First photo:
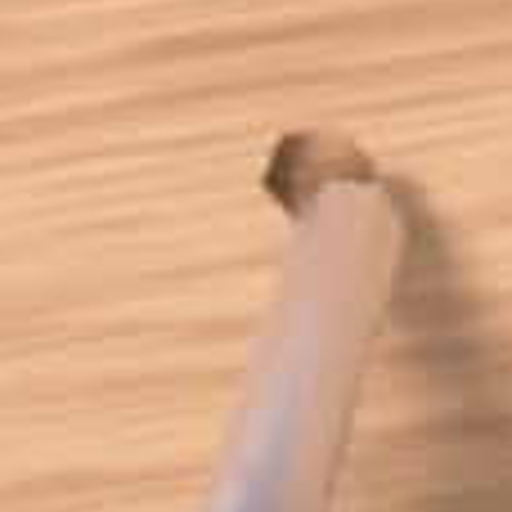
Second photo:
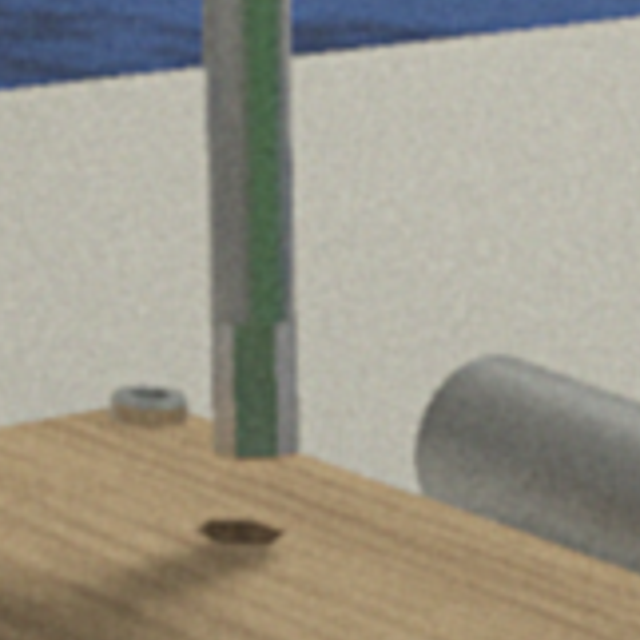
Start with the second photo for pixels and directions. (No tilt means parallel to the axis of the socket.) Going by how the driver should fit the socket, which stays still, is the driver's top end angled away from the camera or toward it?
The top end is angled 10 degrees away from the camera.
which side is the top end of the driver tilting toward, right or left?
left
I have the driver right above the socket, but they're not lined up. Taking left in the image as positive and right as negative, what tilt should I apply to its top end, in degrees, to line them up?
-4°
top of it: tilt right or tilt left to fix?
right
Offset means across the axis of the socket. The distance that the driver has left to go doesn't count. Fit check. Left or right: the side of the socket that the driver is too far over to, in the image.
Right
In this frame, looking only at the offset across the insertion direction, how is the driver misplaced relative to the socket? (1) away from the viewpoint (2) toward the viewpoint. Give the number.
2
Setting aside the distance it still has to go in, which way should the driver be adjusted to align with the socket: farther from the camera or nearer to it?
Farther
